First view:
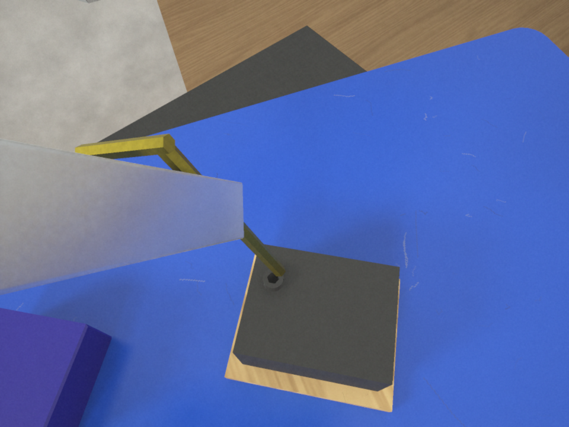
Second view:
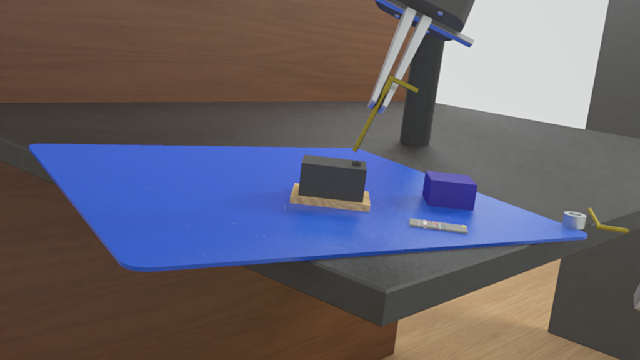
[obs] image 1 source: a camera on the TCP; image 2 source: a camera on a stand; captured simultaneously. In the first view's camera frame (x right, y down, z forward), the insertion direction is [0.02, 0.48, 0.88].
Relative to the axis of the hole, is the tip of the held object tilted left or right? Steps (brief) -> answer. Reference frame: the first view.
Tip at (280, 271)
50 mm back along its center line: (216, 203)
If it were straight, that would be at (273, 209)
The difference has a component of 56.3 px left
At about 3.53 px/mm, that's 56.3 / 3.53 = 15.9 mm
Its top leans asin(15.9 / 50) = 19° that way, so its tip points right
Final answer: right
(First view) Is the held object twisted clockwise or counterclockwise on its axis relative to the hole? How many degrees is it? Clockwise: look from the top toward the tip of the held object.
0°
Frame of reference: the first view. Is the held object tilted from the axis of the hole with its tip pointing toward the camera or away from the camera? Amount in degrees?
toward, 7°
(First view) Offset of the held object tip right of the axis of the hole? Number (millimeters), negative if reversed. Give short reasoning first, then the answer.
Tip at (280, 271), hole at (273, 278)
Gap along the axis ≈ 9.2 mm
Pushed straight in, it lands at (281, 279)
Its miss has a component of 8.0 px right
Scale that way ≈ 2.44 px/mm
Offset = 8.0 / 2.44 = 3.3 mm
Final answer: +3.3
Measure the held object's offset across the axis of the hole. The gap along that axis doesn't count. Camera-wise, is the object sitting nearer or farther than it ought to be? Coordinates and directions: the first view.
nearer
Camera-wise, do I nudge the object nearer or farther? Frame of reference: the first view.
farther
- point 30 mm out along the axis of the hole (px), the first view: (268, 248)
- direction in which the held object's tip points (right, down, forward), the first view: [0.35, 0.51, 0.78]
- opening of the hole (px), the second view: (356, 161)
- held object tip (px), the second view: (354, 151)
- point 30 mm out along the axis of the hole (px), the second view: (360, 130)
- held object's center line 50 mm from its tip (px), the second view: (378, 104)
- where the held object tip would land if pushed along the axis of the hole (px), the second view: (353, 160)
